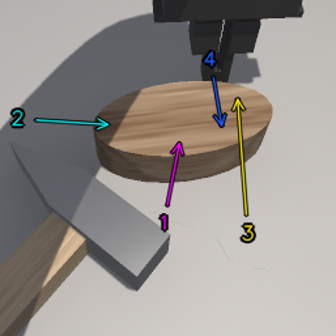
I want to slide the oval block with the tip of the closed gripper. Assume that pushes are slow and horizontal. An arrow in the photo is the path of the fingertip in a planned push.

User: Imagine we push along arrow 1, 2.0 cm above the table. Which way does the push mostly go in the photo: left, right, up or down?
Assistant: up

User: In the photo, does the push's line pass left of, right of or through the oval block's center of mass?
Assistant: Through it

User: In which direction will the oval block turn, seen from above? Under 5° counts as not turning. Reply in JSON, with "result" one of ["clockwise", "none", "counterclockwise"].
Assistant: {"result": "none"}
